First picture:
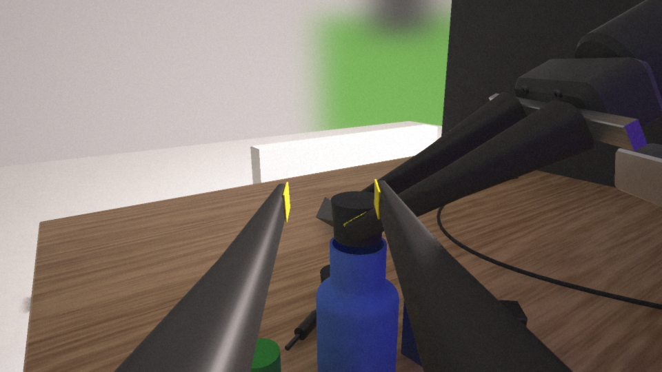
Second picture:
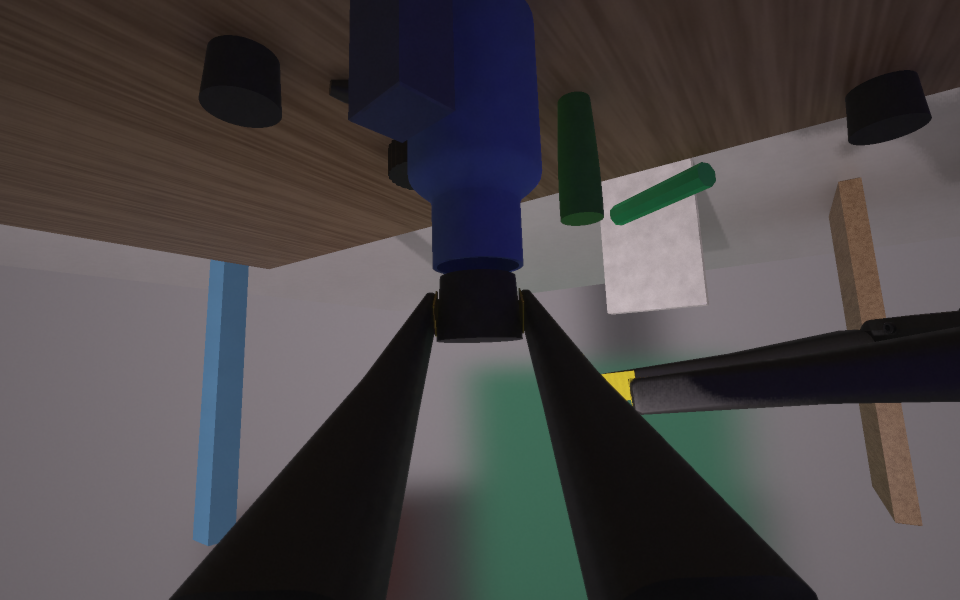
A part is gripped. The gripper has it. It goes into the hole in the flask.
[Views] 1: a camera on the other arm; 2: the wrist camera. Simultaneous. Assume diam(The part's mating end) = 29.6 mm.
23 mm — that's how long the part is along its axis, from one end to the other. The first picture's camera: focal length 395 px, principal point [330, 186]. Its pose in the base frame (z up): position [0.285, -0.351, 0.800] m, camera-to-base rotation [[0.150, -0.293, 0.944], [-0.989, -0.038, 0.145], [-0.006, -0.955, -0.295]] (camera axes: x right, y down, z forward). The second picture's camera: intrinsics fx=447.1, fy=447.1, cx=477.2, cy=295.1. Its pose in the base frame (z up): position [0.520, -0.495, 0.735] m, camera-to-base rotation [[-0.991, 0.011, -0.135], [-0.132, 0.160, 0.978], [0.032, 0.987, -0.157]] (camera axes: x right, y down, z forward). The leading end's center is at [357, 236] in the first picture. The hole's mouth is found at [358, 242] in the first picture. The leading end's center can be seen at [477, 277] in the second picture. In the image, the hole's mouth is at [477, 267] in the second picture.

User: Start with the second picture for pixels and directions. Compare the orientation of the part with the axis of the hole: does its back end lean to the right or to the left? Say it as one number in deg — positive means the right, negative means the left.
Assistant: -0.1
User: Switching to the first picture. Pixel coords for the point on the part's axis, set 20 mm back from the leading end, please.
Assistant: [358, 204]
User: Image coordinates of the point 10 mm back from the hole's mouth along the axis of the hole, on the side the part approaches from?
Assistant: [358, 227]
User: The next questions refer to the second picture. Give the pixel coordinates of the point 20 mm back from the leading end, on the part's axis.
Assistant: [479, 331]
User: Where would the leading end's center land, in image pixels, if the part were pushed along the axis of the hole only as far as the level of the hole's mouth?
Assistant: [477, 267]
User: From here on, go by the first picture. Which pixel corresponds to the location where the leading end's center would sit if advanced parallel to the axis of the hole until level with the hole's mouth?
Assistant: [357, 242]
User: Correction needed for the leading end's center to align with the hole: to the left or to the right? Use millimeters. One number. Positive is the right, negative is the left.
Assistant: 0
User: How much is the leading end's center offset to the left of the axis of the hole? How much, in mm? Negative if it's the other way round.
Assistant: 0
